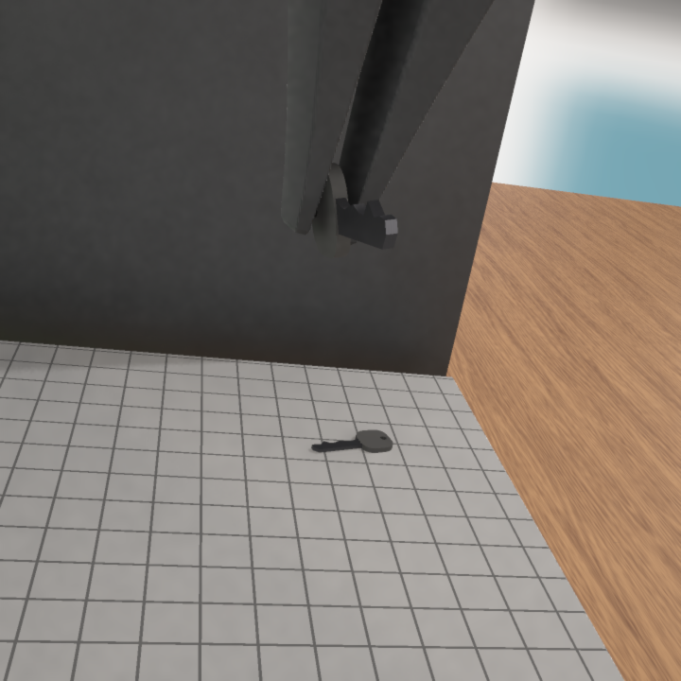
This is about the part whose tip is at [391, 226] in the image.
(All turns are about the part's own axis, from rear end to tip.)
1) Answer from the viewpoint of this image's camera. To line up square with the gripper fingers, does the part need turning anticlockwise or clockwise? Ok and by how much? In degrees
clockwise, 20°
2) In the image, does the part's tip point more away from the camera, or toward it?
toward
